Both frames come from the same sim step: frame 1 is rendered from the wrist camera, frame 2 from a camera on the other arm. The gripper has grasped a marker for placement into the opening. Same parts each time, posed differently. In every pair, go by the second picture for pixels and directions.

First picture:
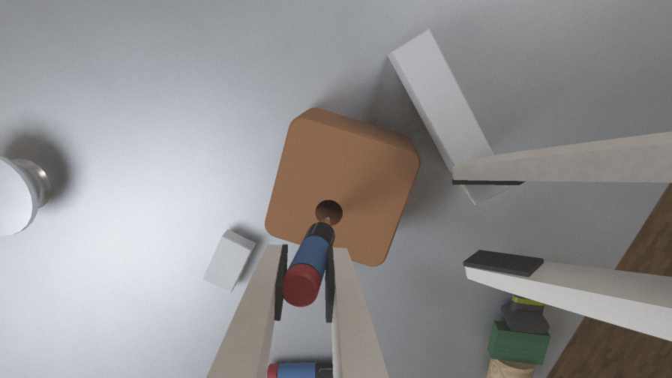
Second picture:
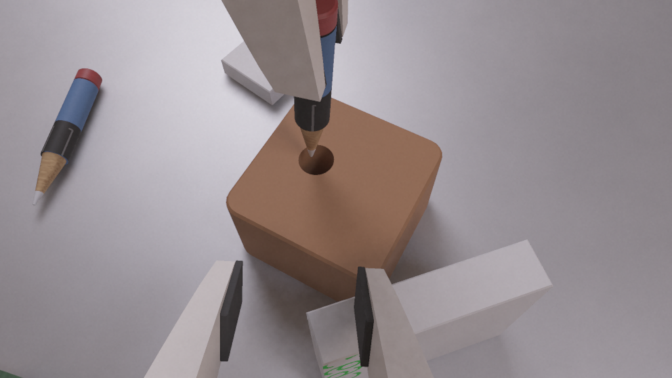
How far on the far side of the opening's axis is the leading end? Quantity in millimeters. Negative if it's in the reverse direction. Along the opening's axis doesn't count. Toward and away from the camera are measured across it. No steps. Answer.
0.9
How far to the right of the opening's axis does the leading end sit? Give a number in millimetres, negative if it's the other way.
-2.1
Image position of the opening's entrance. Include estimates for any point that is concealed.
(316, 159)
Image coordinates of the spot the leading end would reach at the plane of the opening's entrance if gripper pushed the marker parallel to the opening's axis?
(311, 158)

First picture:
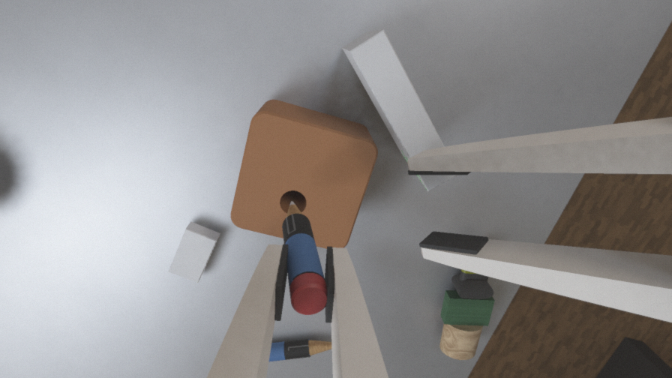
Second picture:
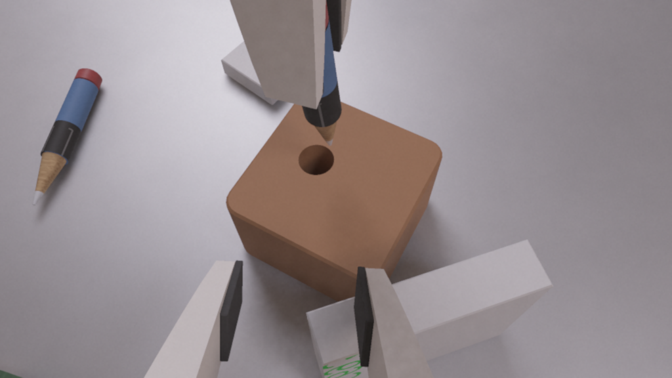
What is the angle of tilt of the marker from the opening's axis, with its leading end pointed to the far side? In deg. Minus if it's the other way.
7
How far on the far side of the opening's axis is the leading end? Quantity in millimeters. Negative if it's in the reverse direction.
-2.4
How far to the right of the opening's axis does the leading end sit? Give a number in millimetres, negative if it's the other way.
6.5
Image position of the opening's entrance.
(316, 159)
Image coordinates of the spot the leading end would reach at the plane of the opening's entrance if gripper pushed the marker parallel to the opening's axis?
(330, 163)

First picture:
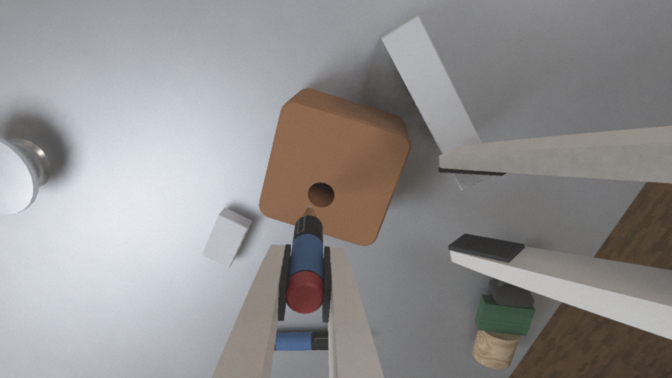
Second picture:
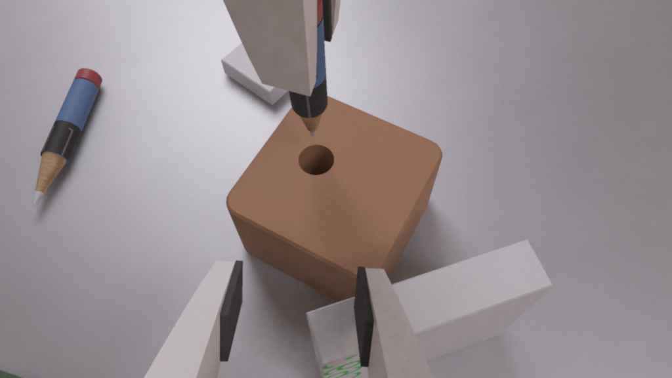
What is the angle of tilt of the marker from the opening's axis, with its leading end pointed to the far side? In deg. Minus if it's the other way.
8
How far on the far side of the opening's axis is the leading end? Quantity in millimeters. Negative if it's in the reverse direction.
5.3
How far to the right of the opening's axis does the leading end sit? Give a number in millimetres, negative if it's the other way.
-0.4
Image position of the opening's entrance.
(316, 159)
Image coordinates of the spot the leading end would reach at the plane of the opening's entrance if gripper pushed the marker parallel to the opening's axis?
(314, 150)

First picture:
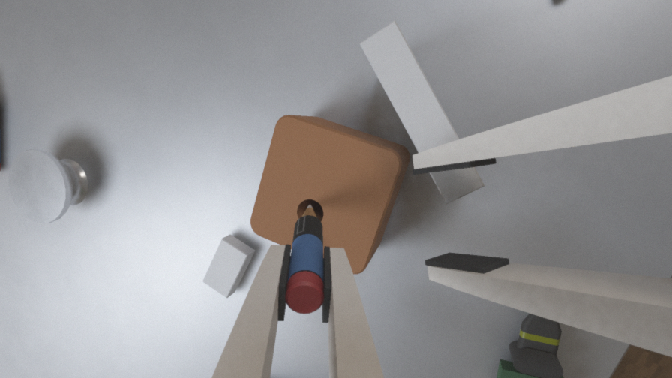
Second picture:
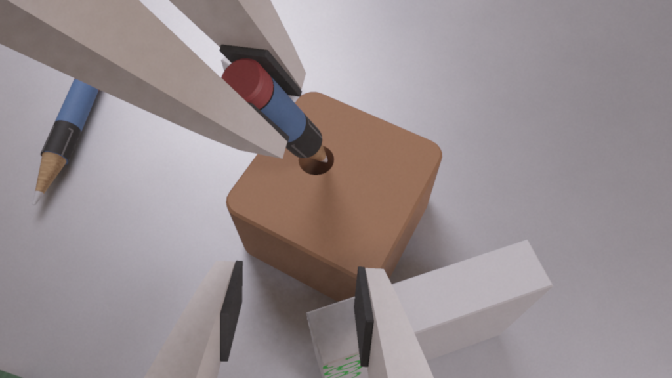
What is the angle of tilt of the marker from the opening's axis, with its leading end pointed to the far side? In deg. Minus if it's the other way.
14
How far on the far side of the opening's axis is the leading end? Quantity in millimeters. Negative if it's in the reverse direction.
-1.8
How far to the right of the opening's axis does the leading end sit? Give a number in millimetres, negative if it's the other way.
4.3
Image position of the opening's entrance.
(316, 159)
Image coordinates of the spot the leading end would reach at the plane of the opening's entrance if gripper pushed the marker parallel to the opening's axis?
(326, 162)

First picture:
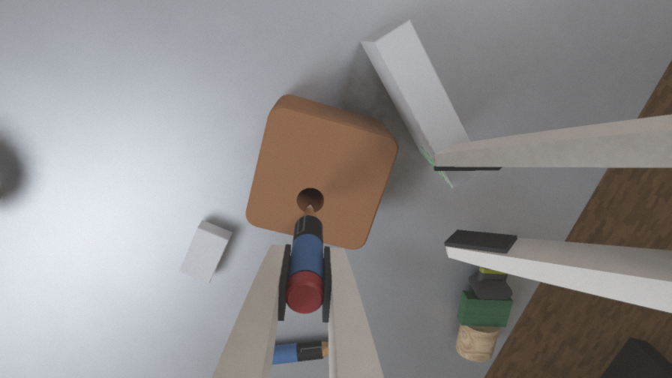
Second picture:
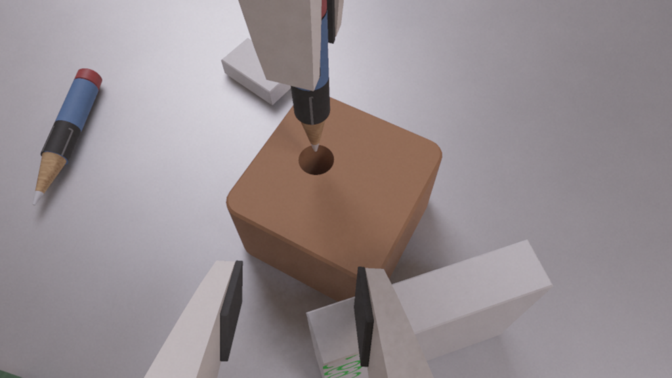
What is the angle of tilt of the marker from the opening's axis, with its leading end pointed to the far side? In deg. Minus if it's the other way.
0
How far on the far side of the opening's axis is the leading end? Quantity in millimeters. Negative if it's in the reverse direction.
0.0
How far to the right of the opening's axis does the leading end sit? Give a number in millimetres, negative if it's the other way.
0.0
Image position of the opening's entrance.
(316, 159)
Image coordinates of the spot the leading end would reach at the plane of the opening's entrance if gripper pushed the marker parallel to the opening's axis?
(316, 159)
